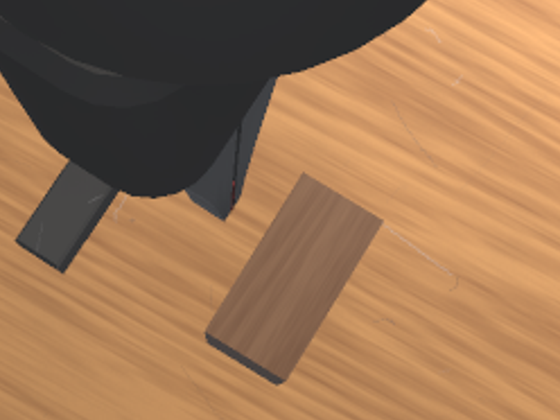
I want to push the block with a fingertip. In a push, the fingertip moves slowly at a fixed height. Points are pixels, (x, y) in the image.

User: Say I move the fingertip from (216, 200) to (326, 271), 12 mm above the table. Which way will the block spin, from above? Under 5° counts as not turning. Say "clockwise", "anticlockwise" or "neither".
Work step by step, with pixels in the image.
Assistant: In the image, it goes mostly right.
The center of mass is at (288, 286). Projected to the push's height, it's at (286, 290).
The push's line passes above the center of mass.
Pushing right, above the center of mass, turns it clockwise.
Answer: clockwise
